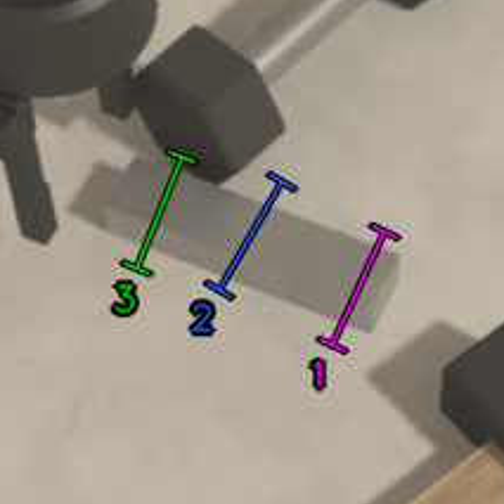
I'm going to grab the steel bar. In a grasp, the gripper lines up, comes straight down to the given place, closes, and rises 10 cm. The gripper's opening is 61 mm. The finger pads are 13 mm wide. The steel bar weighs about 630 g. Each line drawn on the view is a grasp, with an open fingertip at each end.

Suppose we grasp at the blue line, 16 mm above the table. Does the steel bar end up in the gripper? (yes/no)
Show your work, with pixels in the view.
Open fingertips: [219, 290] and [281, 181]
Way in: clear.
The fingers overlap it by 5 mm from their tips.
Width at the pads: 29 mm
Once gripped, the pads press on it head-on.
Weight: about 630 g
Center of mass: [251, 243], 1 mm horizontally from the middle of where it's gripped
The pads can hold that.
Answer: yes
